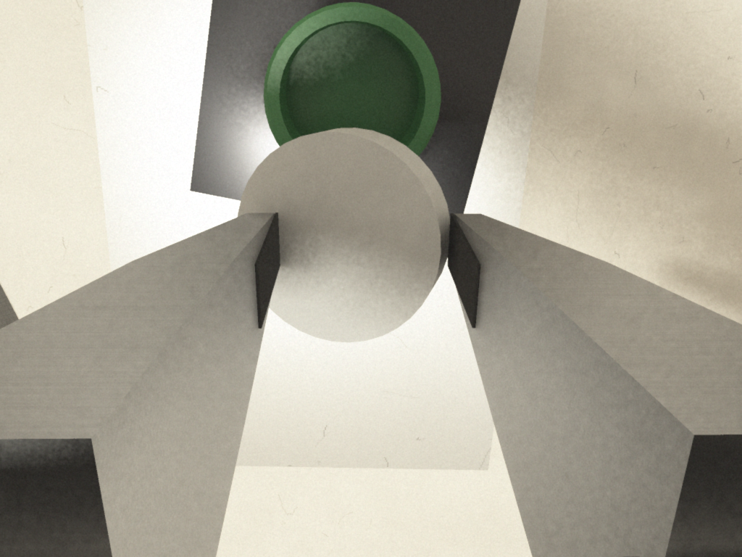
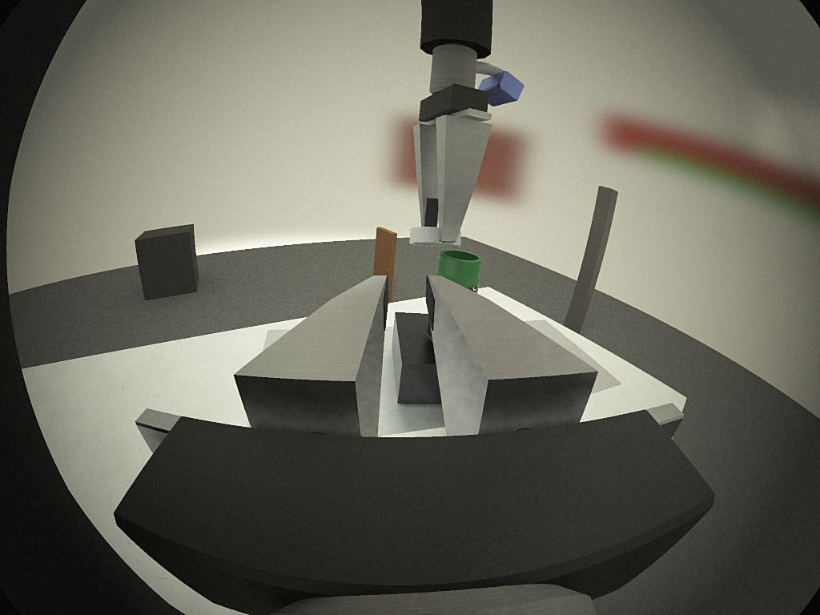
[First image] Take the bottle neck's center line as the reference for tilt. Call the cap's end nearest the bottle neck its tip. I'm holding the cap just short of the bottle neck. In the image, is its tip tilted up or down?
Down

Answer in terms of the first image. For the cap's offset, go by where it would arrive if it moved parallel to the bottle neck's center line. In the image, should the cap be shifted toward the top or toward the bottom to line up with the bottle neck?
Toward the top

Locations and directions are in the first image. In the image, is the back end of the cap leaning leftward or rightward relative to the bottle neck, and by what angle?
Leftward, 18°

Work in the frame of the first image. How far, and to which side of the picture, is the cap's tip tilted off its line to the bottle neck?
18° to the right
